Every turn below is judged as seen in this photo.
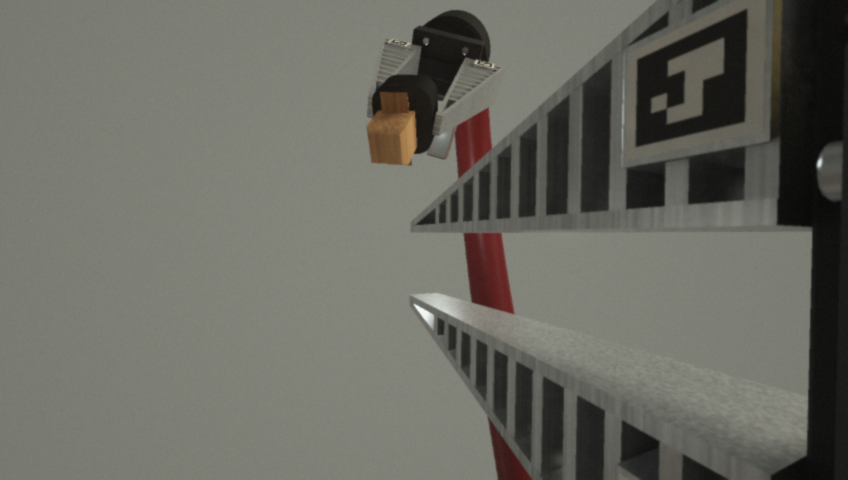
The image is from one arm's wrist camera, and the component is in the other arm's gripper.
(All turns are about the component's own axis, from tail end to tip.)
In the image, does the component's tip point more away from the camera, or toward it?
toward
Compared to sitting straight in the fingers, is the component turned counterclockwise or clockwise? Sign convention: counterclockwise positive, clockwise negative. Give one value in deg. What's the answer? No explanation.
12
